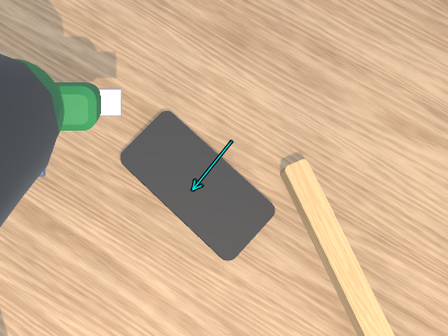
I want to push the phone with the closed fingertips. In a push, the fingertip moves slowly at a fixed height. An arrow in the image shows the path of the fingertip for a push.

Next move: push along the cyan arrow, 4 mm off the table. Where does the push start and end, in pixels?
From (231, 141) to (192, 189)

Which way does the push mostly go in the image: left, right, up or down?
down

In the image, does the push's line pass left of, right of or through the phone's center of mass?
Through it

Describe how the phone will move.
It slides along with almost no turn.
